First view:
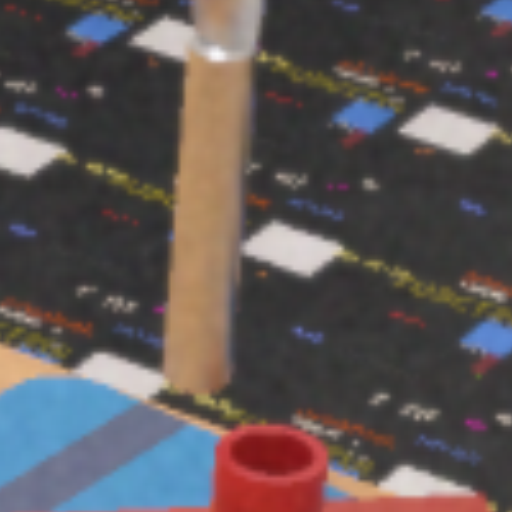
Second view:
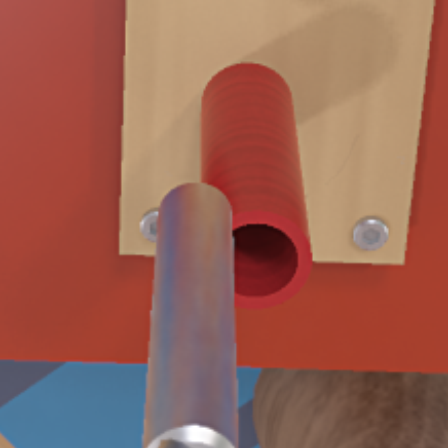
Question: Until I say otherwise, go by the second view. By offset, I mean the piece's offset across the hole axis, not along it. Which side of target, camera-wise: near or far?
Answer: Near.

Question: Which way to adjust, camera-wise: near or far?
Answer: Far.

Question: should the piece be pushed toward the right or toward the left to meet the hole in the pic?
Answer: toward the right

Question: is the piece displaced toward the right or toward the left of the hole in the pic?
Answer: toward the left
